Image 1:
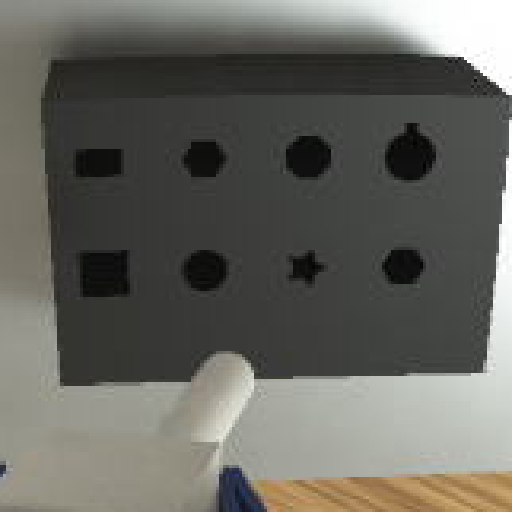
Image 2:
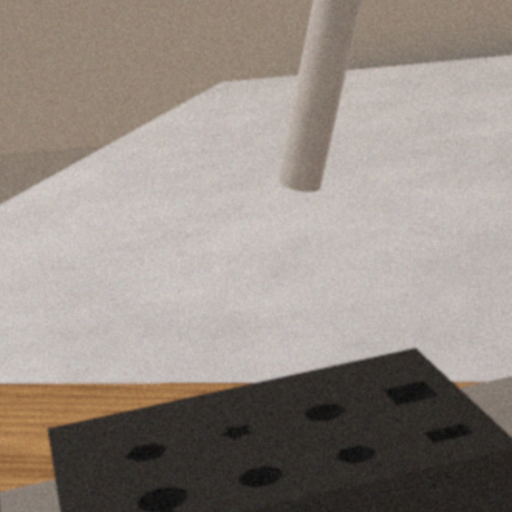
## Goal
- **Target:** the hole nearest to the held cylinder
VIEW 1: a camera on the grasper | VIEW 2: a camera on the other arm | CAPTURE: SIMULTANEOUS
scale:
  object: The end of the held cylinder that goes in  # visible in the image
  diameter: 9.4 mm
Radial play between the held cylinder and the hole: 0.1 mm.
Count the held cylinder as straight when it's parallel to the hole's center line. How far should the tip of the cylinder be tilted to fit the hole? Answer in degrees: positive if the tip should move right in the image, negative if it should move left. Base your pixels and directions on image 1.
-14°
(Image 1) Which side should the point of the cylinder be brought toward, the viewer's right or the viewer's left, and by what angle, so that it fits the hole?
The viewer's left, 14°
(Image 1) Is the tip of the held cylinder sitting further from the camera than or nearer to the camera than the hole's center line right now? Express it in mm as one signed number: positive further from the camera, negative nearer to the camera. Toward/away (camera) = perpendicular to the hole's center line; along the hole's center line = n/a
-3.9
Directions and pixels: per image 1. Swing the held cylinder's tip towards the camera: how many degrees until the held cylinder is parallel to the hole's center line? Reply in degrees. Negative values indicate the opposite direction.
13
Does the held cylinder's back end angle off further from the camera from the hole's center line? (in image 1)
No
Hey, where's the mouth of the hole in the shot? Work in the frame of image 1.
[205, 270]
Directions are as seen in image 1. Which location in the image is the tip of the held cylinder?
[227, 378]
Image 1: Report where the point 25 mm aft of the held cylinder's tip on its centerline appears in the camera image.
[194, 428]
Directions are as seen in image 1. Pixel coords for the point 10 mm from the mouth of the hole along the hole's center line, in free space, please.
[208, 289]
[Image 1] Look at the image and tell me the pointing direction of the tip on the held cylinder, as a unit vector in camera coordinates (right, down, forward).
[0.30, -0.35, 0.89]
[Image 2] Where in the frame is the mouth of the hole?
[324, 412]
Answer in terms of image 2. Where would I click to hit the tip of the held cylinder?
[299, 183]
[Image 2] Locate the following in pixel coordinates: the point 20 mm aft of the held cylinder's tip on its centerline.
[318, 92]
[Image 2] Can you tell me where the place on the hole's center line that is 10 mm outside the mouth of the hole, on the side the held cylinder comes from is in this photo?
[319, 373]
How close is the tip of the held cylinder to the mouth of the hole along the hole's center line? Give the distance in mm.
56.3 mm
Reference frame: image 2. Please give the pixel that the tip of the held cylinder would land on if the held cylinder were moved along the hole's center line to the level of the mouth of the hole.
[329, 418]
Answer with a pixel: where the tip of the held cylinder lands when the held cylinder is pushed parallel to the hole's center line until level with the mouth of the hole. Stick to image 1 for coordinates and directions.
[205, 253]
